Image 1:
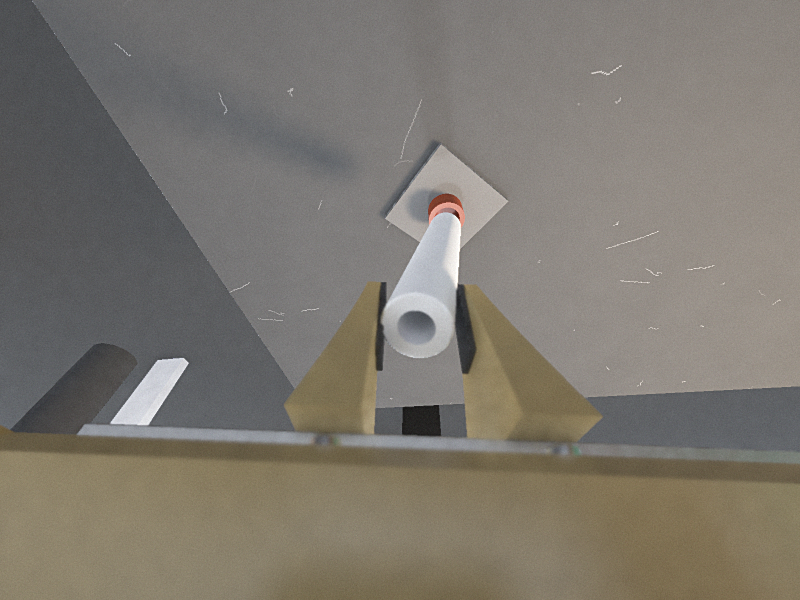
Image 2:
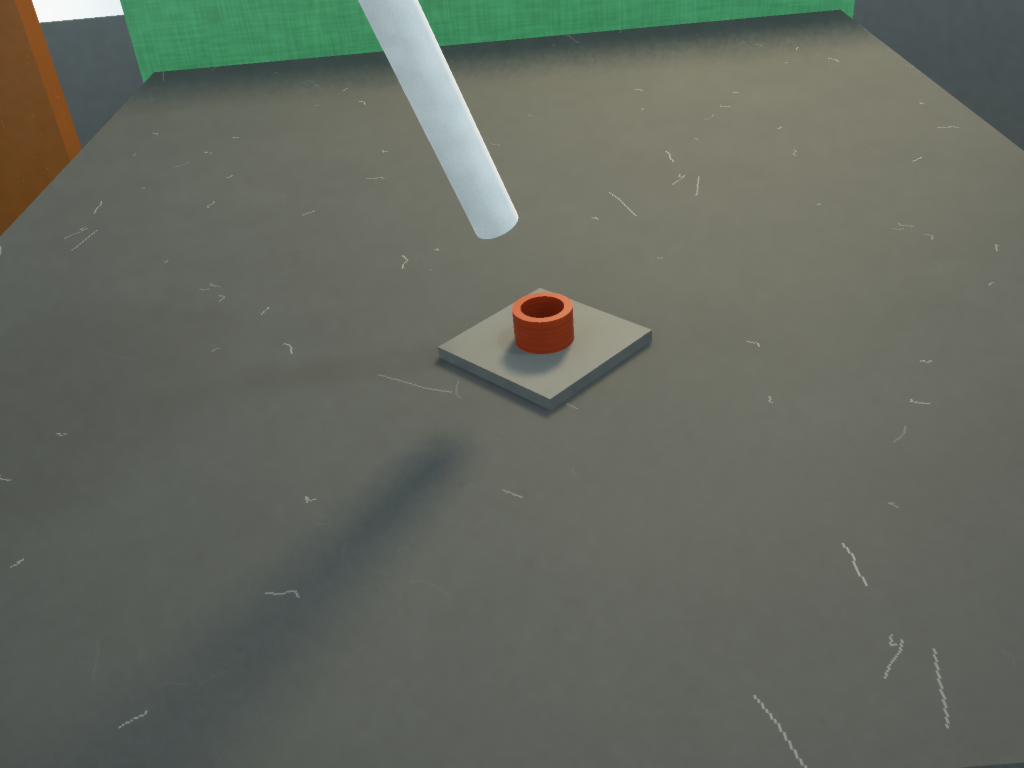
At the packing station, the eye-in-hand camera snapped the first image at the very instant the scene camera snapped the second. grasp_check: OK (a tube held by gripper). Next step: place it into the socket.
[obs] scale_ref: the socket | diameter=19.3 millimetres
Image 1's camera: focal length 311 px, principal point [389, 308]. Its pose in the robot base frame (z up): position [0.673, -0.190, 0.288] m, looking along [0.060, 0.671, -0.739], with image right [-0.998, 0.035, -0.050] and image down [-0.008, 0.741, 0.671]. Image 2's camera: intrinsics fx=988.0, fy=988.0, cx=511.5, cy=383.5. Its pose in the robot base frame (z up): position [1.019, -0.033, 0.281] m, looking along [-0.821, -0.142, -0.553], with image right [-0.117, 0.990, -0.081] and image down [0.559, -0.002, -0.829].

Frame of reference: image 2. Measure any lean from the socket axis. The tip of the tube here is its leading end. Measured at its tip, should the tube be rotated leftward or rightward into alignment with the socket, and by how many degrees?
Leftward, 18°
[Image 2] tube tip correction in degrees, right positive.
-18
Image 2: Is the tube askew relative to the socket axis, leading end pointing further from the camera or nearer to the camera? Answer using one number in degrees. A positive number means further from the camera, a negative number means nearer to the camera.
7
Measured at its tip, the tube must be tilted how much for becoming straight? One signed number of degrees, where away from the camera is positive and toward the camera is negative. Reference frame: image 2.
-7°
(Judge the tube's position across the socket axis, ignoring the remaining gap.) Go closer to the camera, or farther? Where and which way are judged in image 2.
Farther.
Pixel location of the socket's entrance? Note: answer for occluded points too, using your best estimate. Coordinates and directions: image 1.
[446, 219]
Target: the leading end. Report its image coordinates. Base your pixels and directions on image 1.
[445, 228]
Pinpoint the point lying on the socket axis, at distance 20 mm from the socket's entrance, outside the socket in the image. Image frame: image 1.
[449, 232]
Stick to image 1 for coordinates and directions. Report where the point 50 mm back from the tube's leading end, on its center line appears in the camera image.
[439, 249]
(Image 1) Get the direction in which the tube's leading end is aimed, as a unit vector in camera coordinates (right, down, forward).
[0.21, -0.42, 0.88]
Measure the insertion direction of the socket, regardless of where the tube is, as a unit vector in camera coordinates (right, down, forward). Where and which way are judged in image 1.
[0.05, -0.67, 0.74]
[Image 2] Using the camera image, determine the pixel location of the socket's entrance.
[542, 306]
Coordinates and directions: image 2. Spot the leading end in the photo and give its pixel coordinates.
[497, 224]
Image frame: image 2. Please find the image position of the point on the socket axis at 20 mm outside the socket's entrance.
[539, 265]
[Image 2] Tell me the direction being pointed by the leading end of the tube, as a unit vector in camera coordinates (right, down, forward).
[0.38, 0.70, 0.61]
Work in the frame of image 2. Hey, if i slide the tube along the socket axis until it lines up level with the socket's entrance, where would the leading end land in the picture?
[505, 314]
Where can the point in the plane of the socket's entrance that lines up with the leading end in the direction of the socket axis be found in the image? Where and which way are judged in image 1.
[440, 199]
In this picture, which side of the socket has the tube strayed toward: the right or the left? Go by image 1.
It has strayed toward the left.
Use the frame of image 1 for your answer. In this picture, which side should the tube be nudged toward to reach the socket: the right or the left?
It should be nudged toward the right.
